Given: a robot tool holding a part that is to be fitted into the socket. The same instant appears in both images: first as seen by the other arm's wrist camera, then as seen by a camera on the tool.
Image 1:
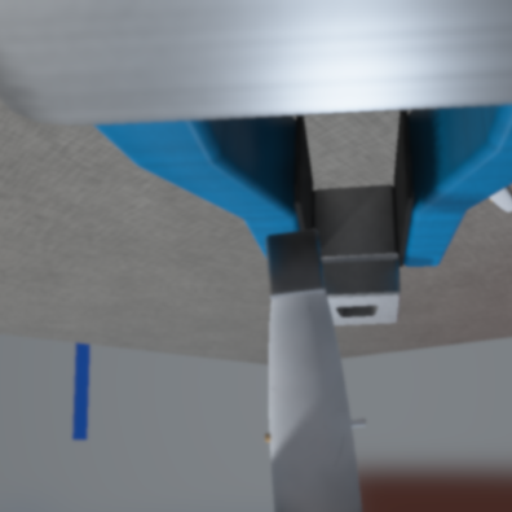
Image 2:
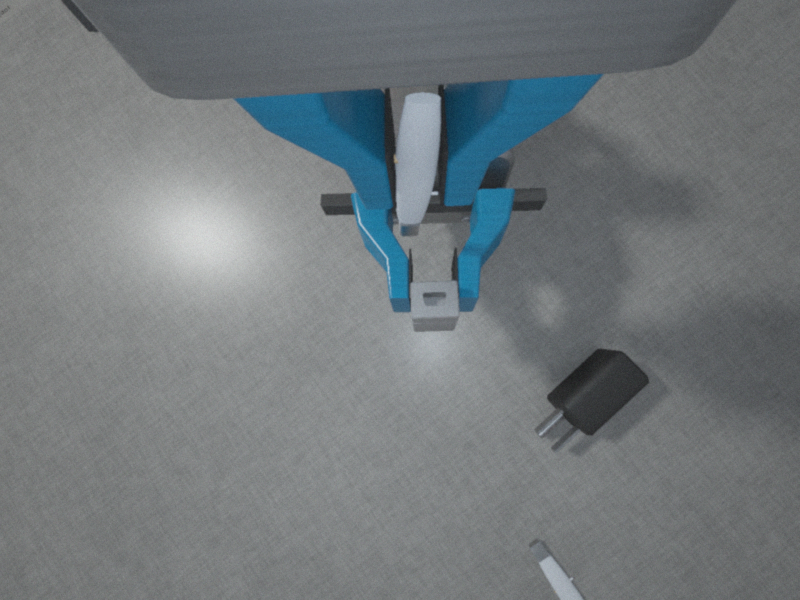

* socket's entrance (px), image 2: [434, 299]
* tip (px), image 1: [293, 239]
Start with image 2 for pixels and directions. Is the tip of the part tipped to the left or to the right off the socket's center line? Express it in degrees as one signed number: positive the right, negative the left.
-5
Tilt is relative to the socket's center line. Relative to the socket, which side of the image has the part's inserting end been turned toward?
Left
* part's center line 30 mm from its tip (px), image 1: [312, 455]
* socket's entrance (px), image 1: [357, 311]
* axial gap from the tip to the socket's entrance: 0.0005 m
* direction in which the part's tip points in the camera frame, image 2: [-0.03, 0.23, 0.97]
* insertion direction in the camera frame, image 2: [0.06, 0.29, 0.95]
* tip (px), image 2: [409, 230]
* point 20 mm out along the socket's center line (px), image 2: [436, 279]
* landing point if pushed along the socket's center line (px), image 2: [409, 231]
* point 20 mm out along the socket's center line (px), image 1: [359, 414]
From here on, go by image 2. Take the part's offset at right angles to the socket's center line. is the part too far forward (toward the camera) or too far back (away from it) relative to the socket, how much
too far back, 25.4 mm
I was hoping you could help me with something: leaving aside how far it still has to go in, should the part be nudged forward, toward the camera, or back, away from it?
forward
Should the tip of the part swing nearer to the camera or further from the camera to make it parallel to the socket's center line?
nearer
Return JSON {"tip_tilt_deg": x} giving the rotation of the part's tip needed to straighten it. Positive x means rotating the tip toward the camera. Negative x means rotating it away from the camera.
{"tip_tilt_deg": 4}
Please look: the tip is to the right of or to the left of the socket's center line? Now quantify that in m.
left, 0.0081 m
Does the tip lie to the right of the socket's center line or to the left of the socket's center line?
left
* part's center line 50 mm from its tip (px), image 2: [418, 140]
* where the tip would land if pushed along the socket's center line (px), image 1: [293, 236]
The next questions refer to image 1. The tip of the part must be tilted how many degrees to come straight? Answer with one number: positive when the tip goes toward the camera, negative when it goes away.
-3°
